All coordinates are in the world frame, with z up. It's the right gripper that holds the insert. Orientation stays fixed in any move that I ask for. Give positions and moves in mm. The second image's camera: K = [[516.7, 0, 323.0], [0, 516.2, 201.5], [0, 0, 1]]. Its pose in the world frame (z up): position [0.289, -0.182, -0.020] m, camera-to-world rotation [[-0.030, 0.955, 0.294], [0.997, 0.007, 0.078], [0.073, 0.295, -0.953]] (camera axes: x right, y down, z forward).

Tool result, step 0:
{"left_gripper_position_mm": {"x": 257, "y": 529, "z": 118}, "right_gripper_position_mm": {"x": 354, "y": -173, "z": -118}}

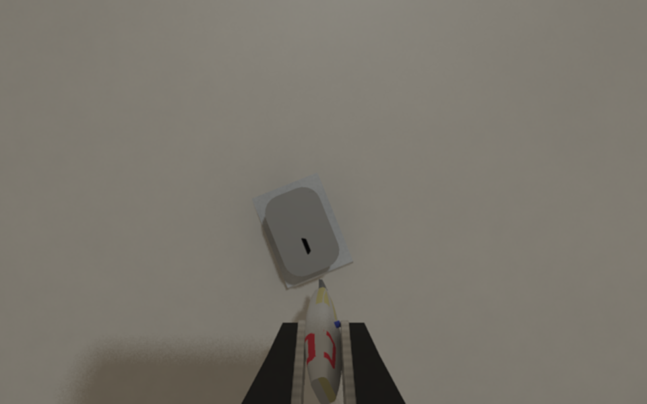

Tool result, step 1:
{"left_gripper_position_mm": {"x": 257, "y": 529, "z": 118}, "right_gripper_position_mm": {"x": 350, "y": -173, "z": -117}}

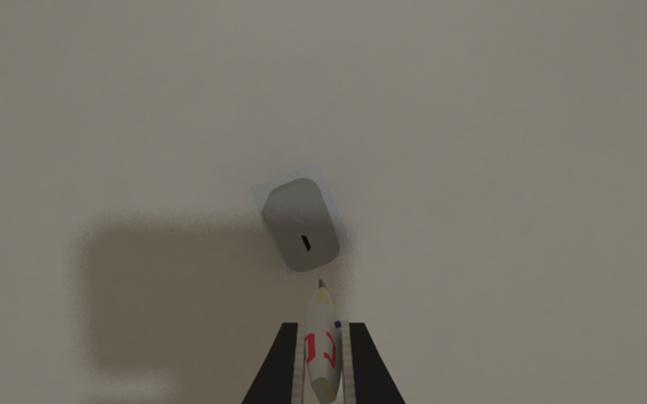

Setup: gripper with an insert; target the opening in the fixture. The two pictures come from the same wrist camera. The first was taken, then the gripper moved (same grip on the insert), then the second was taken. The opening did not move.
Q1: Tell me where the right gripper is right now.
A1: {"x": 350, "y": -173, "z": -117}
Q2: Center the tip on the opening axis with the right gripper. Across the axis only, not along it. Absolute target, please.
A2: {"x": 340, "y": -178, "z": -118}
